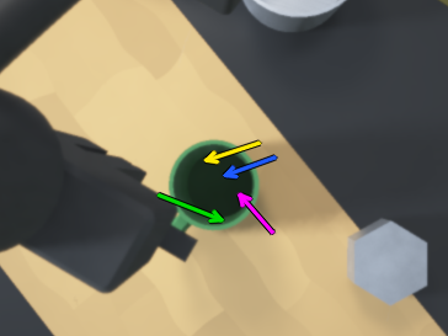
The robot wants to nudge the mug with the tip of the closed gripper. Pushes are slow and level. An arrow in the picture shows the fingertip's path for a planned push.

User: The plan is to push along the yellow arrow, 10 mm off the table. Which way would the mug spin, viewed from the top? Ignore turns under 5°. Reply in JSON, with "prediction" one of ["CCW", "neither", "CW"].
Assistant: {"prediction": "CCW"}
